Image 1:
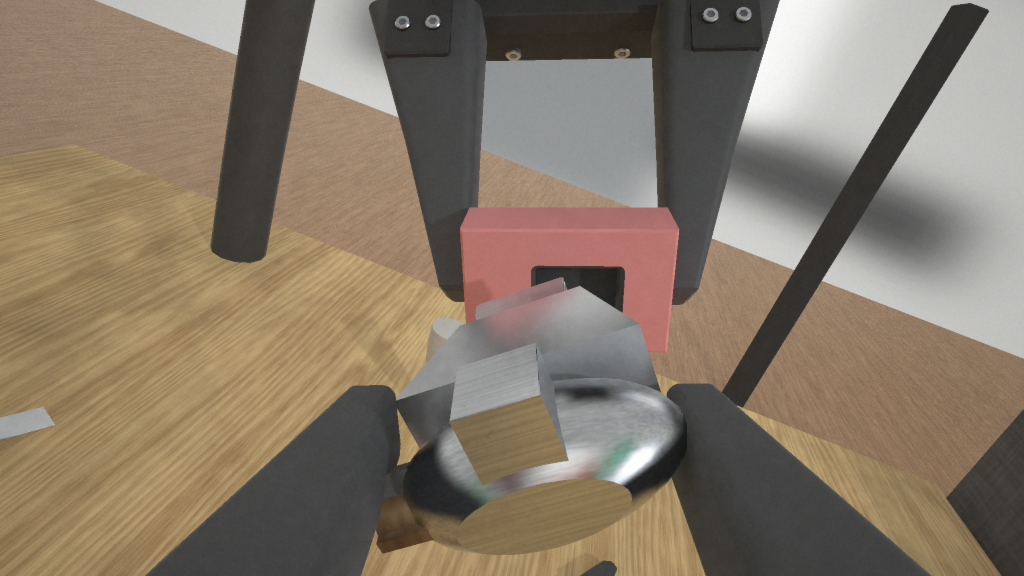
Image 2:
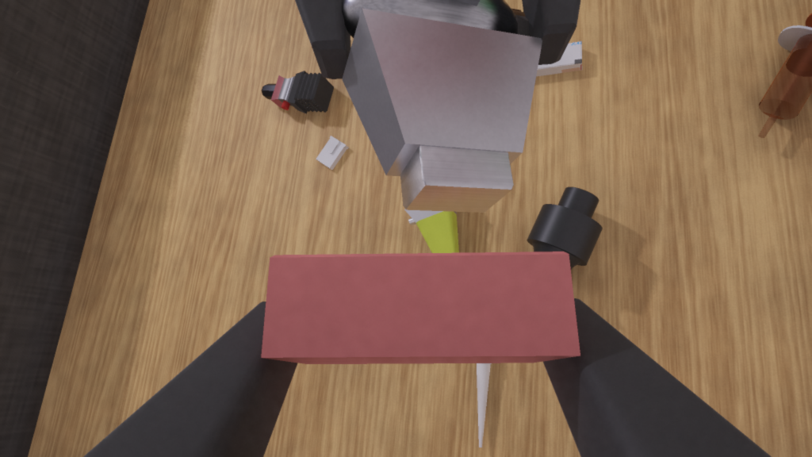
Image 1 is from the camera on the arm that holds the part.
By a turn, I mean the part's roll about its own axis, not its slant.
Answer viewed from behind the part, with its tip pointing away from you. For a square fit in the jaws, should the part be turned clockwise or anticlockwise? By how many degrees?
19° clockwise
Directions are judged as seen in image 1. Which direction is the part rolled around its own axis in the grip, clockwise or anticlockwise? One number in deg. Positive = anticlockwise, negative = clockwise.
19
